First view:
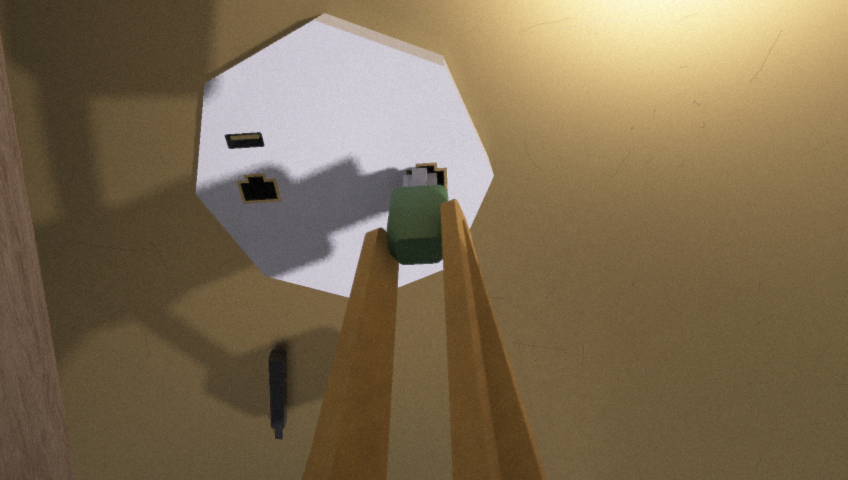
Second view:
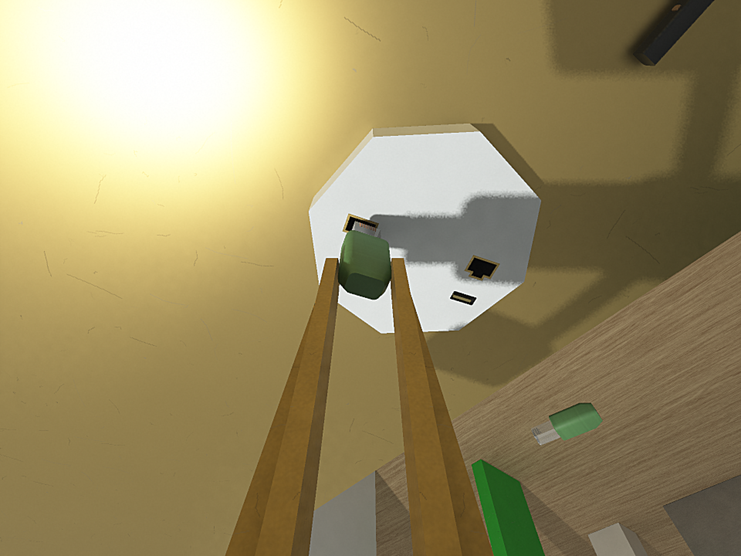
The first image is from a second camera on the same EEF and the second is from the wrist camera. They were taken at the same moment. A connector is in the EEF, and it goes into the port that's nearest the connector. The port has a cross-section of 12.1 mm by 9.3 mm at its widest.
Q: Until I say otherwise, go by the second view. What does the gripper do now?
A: Shift the connector 2.2 mm to the left and 1.1 mm toward the viewer. Then guide it straight in.
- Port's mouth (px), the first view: (427, 180)
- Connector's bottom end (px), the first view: (420, 182)
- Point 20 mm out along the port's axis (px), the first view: (427, 207)
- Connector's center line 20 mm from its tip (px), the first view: (419, 209)
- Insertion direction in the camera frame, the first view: [0.00, -0.53, 0.85]
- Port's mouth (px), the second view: (360, 227)
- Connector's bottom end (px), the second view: (365, 231)
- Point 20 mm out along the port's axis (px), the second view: (359, 248)
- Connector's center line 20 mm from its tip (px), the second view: (365, 253)
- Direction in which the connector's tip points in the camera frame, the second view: [0.00, -0.54, 0.84]
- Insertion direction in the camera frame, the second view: [0.00, -0.53, 0.85]
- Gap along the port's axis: 1.8 mm
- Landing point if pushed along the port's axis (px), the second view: (365, 229)
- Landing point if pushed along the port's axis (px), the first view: (420, 180)
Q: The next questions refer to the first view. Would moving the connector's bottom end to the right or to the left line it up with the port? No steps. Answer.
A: Right
